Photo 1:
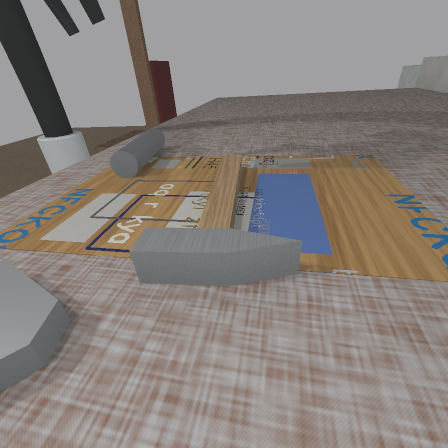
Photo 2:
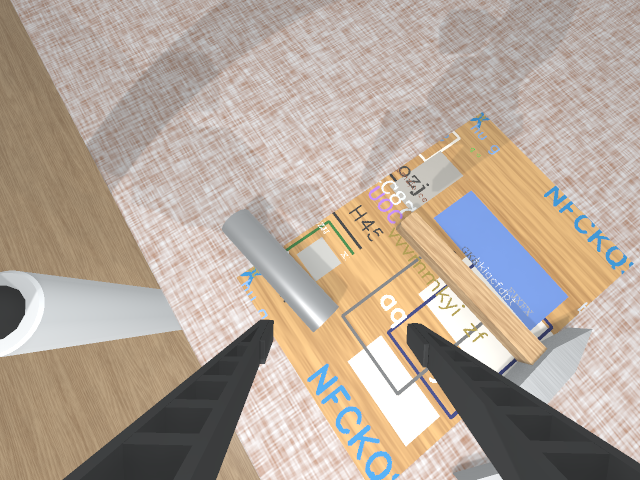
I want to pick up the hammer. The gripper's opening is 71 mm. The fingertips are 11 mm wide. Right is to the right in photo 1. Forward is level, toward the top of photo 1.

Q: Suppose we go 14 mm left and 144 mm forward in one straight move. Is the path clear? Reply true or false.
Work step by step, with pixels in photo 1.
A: Path of the gripper's tip: (85, 28) to (121, 42)
Height above the table: 165 mm to 165 mm
Nothing is in the way.
Answer: true
